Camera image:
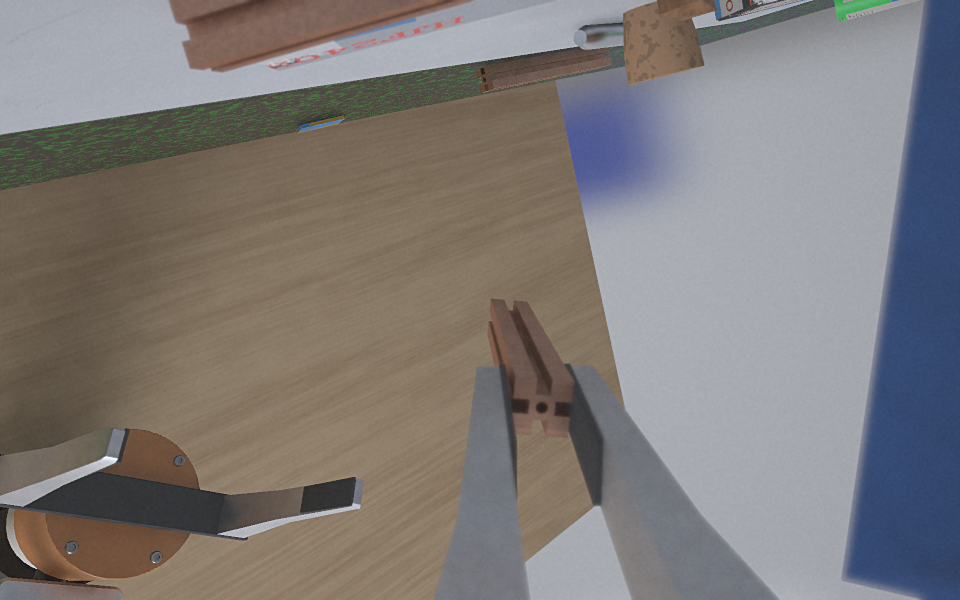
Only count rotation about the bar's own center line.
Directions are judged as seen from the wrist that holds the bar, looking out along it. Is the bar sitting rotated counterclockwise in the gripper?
no
